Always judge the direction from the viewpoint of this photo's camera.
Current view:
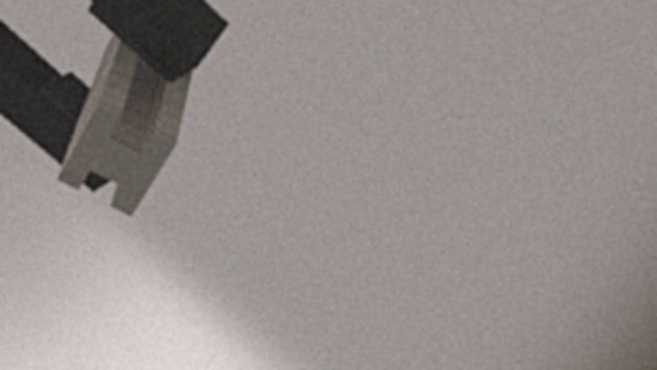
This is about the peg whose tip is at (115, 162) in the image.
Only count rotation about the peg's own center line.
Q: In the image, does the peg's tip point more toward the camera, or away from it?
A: Toward

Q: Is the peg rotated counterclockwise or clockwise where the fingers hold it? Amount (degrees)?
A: Counterclockwise, 5°
